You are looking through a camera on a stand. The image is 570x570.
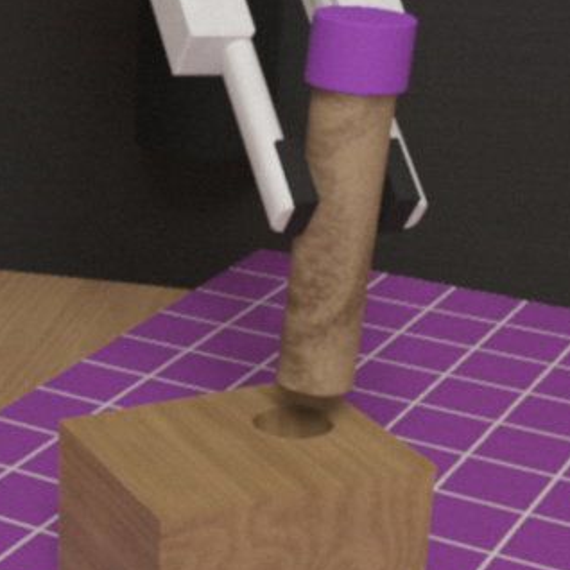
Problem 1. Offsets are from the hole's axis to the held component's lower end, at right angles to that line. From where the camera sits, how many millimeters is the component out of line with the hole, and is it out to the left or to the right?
4.7 mm, to the right
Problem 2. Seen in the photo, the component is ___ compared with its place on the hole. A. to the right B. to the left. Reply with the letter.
A
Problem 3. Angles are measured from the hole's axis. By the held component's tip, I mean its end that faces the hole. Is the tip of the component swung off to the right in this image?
No.
